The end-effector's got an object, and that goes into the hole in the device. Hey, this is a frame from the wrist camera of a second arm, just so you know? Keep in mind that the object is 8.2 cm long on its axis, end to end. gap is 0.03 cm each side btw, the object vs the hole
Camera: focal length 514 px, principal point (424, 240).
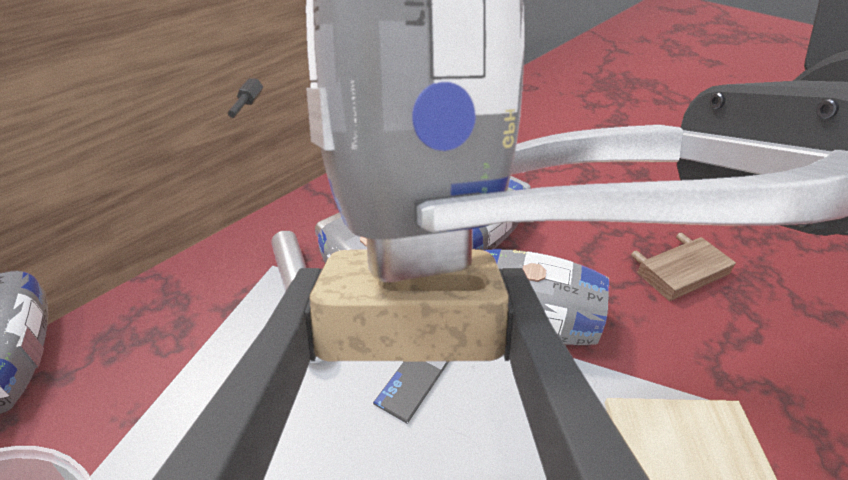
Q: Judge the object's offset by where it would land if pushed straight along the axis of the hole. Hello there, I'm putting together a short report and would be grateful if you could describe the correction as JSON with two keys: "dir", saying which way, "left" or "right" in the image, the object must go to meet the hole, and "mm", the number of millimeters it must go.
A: {"dir": "right", "mm": 3.2}

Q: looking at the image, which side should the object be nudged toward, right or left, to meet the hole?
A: right

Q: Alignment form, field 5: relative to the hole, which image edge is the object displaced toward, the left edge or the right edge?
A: Left edge

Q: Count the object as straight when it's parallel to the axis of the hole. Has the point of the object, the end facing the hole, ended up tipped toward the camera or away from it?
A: Toward the camera

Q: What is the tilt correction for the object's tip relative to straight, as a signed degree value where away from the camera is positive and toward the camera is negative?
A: +1.9°

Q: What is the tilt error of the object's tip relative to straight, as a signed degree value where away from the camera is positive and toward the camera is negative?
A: -1.9°

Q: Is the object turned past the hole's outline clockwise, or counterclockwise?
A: counterclockwise

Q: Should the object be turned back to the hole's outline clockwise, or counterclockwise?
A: clockwise

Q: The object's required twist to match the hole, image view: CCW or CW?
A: CW

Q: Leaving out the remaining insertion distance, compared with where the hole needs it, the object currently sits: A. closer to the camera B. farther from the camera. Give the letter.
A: A

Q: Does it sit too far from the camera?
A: No.
